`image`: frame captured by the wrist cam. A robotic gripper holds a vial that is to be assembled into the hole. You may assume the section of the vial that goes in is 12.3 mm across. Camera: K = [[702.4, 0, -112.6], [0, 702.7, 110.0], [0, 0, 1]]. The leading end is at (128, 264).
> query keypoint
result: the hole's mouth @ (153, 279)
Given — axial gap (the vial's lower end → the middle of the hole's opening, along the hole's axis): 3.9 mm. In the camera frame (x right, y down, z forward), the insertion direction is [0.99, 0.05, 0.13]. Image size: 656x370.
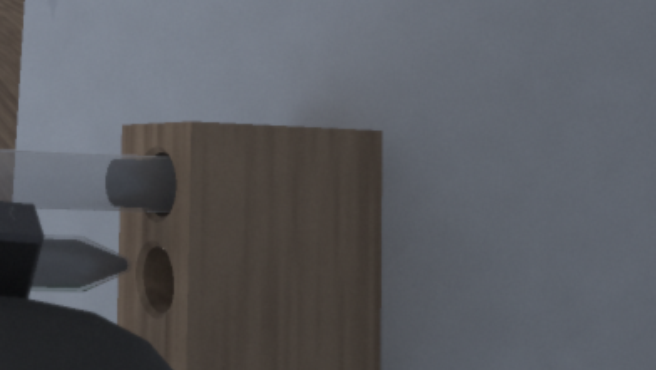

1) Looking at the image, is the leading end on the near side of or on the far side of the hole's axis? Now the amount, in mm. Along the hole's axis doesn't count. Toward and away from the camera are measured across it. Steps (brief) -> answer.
Leading end at (128, 264), hole at (153, 279)
Gap along the axis ≈ 3.9 mm
Pushed straight in, it lands at (144, 265)
Its miss has a component of 8.2 px to the far side
Scale that way ≈ 2.25 px/mm
Offset = 8.2 / 2.25 = 3.6 mm
=> far side, 3.6 mm

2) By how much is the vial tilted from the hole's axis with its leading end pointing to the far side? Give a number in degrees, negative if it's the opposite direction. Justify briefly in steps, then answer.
Leading end at (128, 264)
10 mm back along its center line: (85, 263)
If it were straight, that would be at (85, 263)
The difference has a component of 0.0 px to the near side
At about 1.85 px/mm, that's 0.0 / 1.85 = 0.0 mm
Its back end leans asin(0.0 / 10) = 0° that way
=> 0
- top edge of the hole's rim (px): (151, 246)
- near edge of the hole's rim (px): (170, 279)
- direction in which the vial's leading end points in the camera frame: [0.99, 0.05, 0.13]
